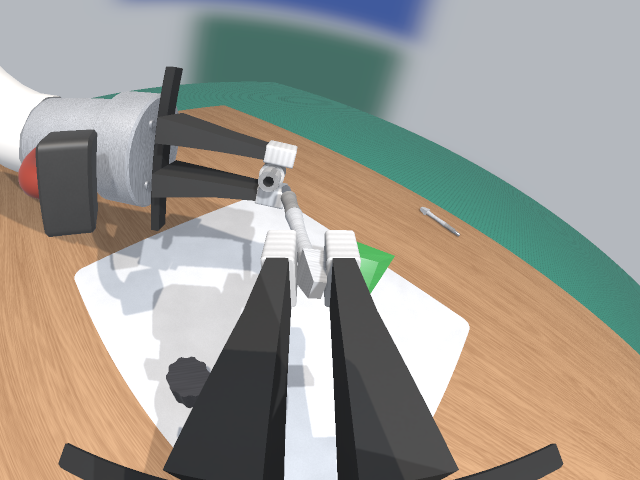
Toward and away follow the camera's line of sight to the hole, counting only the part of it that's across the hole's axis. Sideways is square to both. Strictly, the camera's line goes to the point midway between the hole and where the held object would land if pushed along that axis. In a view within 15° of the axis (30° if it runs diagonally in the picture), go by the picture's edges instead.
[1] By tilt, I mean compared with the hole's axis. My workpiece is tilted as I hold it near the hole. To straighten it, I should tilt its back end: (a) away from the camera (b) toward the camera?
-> b
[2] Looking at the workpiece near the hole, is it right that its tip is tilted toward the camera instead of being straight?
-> Yes
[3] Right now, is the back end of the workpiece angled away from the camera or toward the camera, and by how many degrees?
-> Away from the camera, 2 degrees
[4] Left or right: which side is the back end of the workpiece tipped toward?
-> Right
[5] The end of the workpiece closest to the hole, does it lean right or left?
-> It leans left.
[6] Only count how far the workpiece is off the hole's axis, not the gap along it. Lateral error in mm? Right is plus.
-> 9.2 mm
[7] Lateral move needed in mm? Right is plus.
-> -9.2 mm
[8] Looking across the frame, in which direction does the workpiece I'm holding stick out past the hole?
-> To the right.
